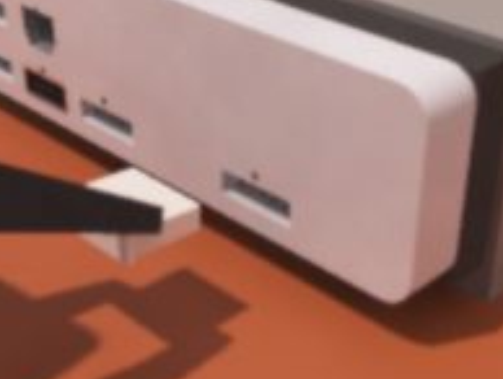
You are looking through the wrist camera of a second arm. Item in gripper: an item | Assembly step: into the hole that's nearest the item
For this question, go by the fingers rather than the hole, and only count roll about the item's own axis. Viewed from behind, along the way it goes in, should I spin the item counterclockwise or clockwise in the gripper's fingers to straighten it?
counterclockwise
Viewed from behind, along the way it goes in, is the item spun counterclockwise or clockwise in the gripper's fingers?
clockwise
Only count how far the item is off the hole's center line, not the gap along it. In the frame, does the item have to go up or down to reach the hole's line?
It has to go down in the frame.
